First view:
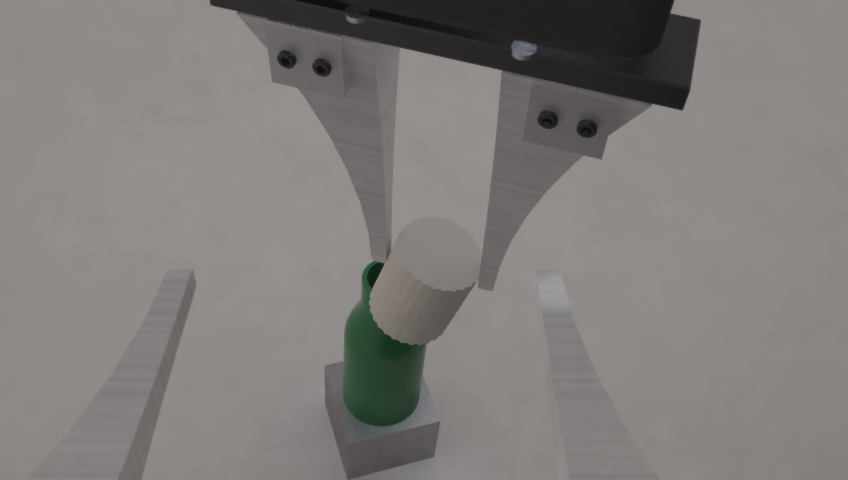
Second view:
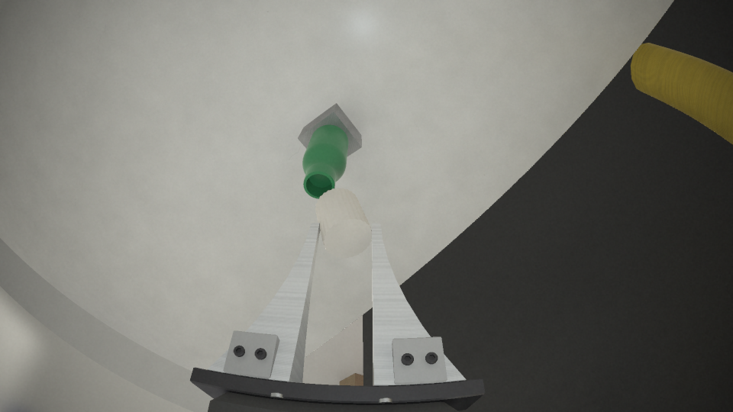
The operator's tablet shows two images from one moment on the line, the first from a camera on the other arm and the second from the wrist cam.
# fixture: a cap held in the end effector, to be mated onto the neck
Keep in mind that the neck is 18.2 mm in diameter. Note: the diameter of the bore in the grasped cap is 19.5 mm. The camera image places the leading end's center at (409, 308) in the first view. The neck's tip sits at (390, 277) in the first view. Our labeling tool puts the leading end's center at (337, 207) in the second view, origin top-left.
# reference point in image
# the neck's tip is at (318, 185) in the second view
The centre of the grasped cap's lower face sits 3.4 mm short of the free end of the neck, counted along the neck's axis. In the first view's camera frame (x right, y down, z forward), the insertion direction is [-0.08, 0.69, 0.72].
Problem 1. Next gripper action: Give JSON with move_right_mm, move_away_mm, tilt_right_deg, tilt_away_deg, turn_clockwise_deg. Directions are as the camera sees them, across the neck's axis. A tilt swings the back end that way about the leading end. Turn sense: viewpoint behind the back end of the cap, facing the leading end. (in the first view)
{"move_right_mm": -6.7, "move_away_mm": 14.4, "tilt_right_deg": -14, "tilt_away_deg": 5, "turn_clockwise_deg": 0}
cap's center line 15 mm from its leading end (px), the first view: (424, 281)
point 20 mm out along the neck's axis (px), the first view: (393, 234)
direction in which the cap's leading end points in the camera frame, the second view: [-0.27, -0.55, 0.79]
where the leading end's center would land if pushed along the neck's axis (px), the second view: (337, 203)
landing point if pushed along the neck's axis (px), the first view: (408, 315)
